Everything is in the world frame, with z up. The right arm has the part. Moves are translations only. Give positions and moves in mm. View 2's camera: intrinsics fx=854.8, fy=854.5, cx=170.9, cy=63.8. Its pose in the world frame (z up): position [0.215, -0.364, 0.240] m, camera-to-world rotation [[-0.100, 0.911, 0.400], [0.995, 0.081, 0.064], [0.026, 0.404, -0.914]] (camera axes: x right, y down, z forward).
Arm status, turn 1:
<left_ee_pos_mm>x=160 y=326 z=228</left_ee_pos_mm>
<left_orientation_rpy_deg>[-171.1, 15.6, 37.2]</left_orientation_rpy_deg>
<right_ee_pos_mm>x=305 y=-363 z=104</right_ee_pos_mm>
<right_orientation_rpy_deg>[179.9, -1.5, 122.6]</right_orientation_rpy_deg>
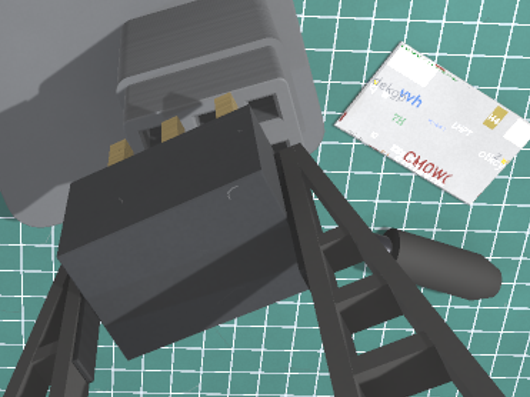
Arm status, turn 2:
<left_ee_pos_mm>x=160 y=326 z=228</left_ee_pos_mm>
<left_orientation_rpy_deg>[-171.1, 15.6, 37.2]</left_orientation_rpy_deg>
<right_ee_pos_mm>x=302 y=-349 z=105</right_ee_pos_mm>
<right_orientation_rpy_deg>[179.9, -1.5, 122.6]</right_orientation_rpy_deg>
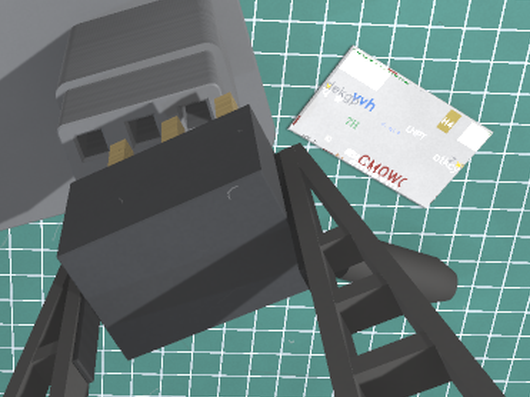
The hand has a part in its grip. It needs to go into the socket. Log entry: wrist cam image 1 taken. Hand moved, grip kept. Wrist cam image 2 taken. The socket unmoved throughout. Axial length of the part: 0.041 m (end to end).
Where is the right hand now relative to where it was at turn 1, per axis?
x=-3 y=14 z=1
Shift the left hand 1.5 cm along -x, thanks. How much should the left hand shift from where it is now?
x=-15 y=0 z=0
